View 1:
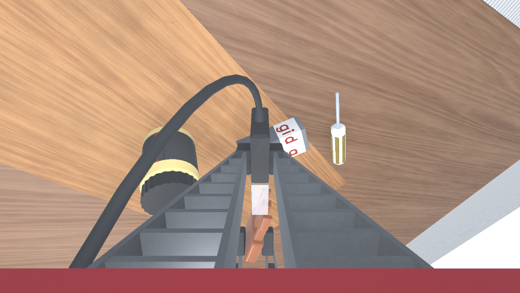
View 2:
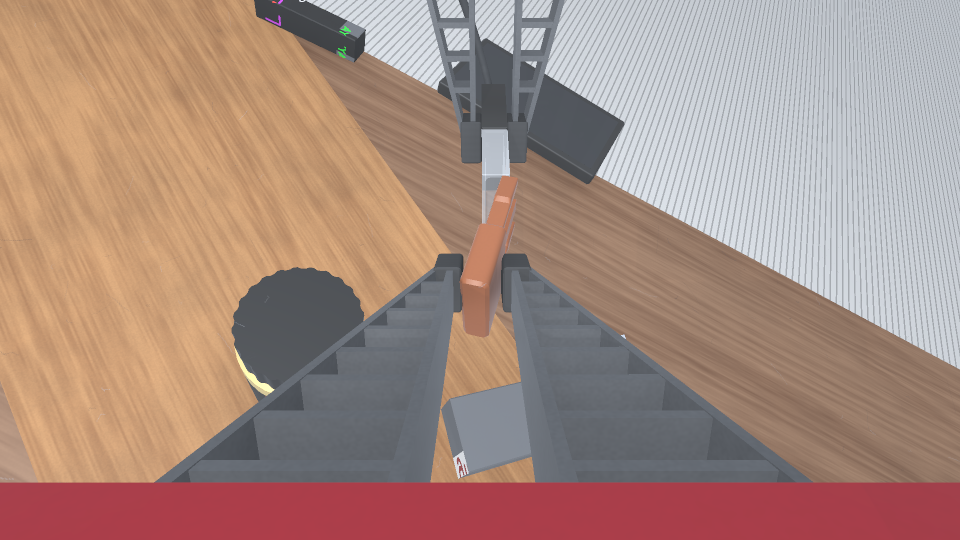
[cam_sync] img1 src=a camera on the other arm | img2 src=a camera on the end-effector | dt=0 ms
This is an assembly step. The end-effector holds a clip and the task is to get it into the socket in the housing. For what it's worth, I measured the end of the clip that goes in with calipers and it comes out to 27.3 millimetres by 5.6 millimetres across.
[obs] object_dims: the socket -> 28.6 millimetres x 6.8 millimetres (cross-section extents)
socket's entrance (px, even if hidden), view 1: (260, 196)
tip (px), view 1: (267, 202)
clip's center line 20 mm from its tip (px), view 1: (259, 221)
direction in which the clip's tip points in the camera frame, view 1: [0.25, -0.77, -0.59]
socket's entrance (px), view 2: (495, 208)
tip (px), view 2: (508, 202)
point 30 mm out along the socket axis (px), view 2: (496, 274)
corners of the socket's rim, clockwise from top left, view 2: (485, 177), (506, 177), (503, 234), (485, 234)
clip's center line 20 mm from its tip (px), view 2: (495, 245)
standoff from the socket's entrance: 1 mm
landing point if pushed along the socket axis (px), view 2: (508, 199)
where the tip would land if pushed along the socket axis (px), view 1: (267, 201)
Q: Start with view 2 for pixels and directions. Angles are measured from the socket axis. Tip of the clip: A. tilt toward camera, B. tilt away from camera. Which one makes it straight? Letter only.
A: B
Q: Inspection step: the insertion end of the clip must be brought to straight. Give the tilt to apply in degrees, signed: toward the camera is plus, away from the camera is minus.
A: -1.7°
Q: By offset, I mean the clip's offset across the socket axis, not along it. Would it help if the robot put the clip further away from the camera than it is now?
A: Yes
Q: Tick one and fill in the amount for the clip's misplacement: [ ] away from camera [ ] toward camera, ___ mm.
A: Toward camera, 4 mm
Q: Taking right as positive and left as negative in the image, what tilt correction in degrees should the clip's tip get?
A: -14.7°
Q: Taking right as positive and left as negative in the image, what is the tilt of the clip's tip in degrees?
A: 14.7°
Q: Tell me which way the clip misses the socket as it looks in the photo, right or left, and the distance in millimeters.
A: Right, 5 millimeters
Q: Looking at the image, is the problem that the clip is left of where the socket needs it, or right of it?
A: It's right of it.
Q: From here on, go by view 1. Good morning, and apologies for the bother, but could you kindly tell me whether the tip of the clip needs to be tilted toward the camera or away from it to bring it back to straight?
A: Away
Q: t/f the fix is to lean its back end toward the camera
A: true
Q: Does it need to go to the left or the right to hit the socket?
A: left
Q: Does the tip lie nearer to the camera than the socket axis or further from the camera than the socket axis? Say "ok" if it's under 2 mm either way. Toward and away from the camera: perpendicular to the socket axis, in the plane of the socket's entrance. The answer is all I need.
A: nearer
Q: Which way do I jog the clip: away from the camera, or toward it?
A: away
